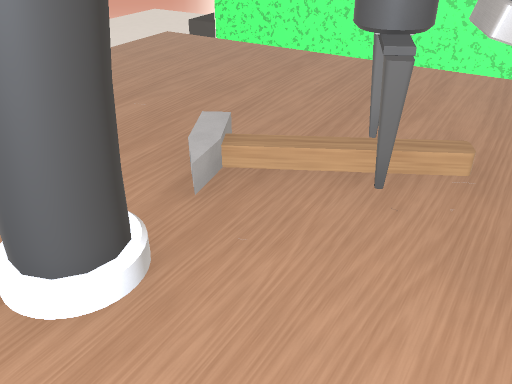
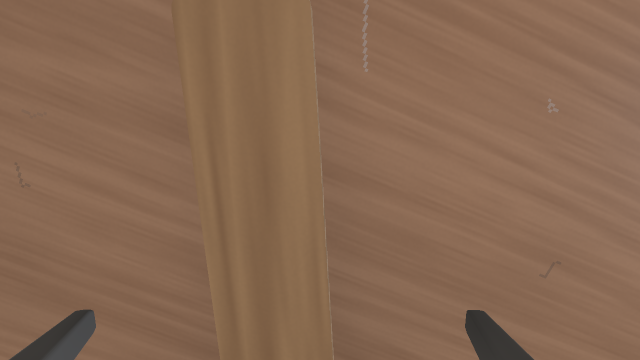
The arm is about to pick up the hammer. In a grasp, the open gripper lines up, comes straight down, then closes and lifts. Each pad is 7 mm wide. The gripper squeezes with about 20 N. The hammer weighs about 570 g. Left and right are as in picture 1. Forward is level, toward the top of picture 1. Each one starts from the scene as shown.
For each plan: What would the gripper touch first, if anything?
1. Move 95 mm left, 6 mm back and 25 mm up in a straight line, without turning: Nothing
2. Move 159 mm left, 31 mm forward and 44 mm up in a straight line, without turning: Nothing
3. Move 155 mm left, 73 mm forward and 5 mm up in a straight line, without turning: The hammer
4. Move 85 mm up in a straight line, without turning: Nothing
